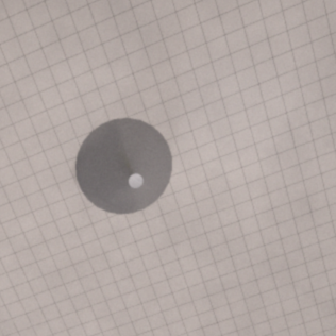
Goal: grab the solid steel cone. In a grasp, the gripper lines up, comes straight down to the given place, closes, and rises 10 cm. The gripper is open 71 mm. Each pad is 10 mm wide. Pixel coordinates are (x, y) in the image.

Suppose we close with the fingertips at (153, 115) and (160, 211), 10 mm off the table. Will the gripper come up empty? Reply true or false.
true
